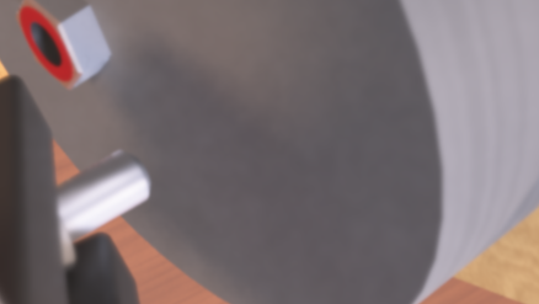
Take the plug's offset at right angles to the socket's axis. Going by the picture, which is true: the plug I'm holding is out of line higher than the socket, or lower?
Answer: lower
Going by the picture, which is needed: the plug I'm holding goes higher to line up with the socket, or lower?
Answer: higher
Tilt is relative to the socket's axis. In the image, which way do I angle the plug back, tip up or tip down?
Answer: Tip up
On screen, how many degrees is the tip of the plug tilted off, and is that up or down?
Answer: 5°, down
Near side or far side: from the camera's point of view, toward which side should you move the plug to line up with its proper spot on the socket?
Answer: Far side
